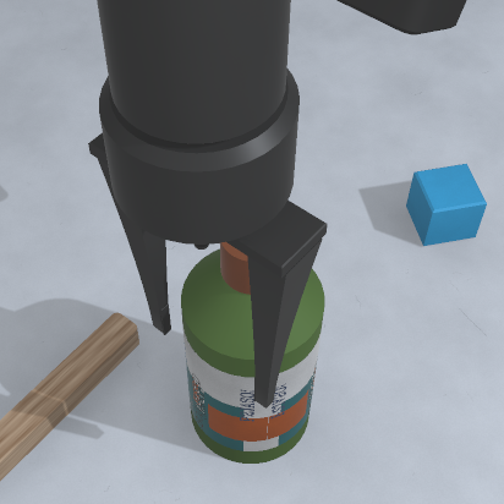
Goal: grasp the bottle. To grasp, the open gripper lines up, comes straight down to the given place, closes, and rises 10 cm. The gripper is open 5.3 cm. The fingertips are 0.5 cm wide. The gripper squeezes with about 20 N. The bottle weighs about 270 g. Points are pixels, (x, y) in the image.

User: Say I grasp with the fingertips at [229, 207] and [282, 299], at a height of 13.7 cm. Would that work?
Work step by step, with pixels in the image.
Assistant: Way in: clear.
The fingers overlap it by 1.2 cm from their tips.
Width at the pads: 2.7 cm
Once gripped, the pads press on it head-on.
Weight: about 270 g
Center of mass: [251, 349], 0.2 cm horizontally from the middle of where it's gripped
The pads can hold that.
Answer: Yes
